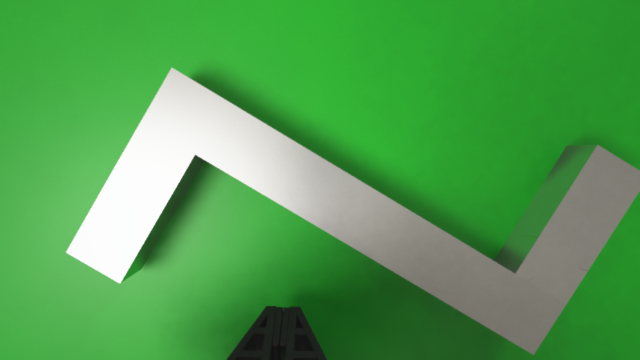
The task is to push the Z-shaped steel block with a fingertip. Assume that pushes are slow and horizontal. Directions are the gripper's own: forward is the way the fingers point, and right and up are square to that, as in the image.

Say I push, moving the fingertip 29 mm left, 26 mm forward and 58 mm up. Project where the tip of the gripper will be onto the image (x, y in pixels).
[189, 112]

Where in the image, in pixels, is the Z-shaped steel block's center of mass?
[354, 211]

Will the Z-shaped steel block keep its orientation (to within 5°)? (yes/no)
no
